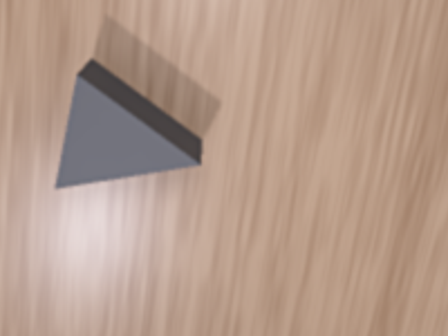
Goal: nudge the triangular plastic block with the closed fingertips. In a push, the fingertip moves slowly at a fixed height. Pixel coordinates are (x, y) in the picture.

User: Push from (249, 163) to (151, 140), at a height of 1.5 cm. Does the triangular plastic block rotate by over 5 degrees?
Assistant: No
